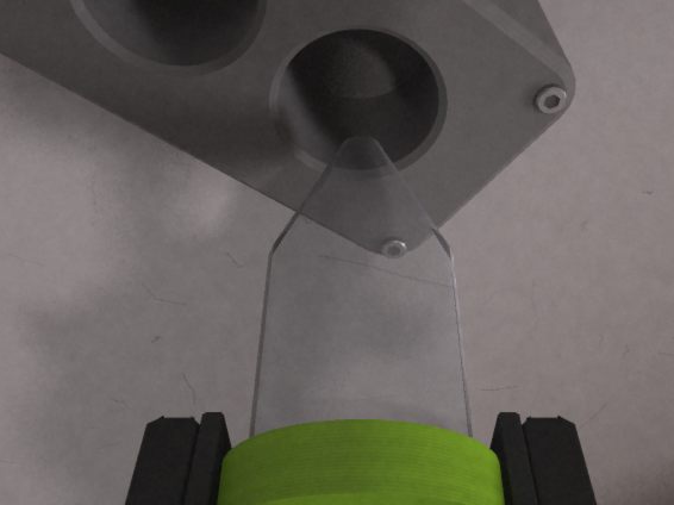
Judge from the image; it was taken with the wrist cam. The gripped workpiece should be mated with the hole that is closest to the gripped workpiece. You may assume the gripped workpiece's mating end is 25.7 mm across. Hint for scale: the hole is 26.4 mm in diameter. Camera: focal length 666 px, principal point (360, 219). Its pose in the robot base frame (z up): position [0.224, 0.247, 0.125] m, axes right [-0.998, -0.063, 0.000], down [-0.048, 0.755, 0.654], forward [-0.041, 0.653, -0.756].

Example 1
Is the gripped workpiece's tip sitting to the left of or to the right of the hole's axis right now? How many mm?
right, 0.4 mm
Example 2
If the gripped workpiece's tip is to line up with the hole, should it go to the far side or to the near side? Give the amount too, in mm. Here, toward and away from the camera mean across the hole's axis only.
near side, 4.4 mm
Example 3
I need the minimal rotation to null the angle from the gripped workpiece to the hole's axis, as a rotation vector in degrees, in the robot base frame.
[10, 1, 0]
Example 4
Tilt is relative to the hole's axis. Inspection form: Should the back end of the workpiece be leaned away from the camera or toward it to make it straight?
The back end should be leaned 10° toward the camera.
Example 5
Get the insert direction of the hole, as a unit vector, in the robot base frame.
[0.00, 0.00, -1.00]
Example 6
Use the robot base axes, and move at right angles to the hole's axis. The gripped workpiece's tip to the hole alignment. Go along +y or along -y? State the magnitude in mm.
-y, 4.4 mm
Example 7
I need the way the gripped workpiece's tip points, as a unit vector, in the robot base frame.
[0.01, -0.18, -0.98]
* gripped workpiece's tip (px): (360, 149)
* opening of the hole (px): (358, 108)
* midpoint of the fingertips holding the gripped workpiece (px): (360, 434)
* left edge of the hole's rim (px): (277, 108)
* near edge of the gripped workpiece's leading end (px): (360, 135)
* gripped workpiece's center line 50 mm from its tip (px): (360, 463)
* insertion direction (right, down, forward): [0.00, -0.65, 0.76]
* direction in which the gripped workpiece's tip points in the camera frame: [0.00, -0.78, 0.63]
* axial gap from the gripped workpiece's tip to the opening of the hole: 5.1 mm
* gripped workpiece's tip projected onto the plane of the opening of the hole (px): (360, 131)
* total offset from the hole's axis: 4.5 mm
